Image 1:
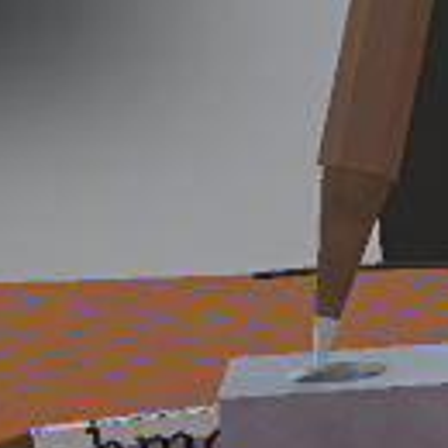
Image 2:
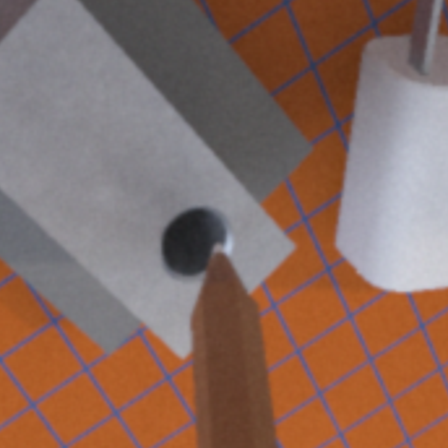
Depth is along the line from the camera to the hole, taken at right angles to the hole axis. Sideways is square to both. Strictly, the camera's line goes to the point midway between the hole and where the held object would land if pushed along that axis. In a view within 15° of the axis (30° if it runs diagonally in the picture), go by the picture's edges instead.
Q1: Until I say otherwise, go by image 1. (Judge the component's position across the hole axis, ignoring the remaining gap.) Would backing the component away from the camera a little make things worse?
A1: No
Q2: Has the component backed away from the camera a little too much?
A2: No
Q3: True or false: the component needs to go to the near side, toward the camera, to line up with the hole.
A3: False
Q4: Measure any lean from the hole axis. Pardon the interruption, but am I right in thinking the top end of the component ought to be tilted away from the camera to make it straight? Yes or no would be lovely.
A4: No
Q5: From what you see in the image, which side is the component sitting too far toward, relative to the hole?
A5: The left
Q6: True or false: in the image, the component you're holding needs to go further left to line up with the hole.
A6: False
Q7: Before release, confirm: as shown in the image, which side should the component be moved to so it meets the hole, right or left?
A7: Right
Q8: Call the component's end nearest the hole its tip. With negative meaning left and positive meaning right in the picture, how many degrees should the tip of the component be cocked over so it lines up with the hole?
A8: 15.6°
